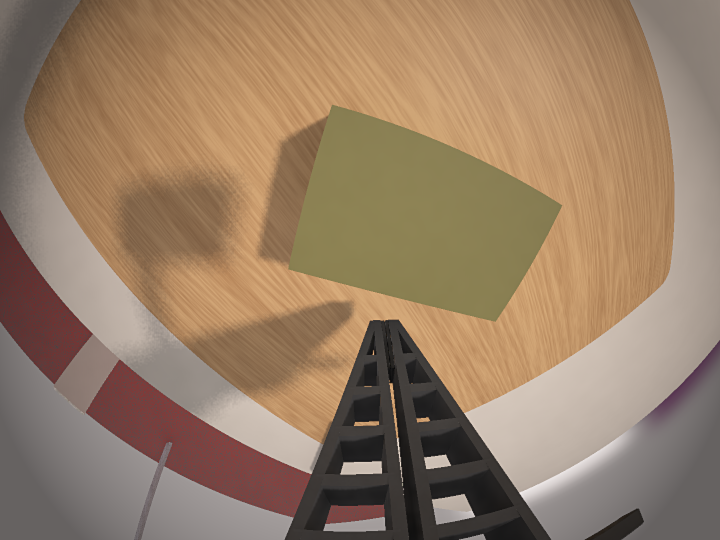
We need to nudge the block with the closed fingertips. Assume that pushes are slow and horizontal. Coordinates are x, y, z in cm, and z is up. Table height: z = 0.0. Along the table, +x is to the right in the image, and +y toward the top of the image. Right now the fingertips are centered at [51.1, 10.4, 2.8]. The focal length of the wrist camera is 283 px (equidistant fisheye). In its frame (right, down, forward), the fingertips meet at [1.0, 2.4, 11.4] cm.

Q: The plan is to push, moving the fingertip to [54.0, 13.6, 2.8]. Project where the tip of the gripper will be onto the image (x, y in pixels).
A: [465, 260]

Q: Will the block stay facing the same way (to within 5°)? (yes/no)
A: no

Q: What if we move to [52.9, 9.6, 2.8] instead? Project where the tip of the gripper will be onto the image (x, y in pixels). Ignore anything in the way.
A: [421, 341]

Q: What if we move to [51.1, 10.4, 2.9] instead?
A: [384, 329]

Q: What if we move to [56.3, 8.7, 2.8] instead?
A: [487, 349]

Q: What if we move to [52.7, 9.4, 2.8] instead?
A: [419, 344]

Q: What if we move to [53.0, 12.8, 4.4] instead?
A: [448, 303]

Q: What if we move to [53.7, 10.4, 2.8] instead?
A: [443, 326]
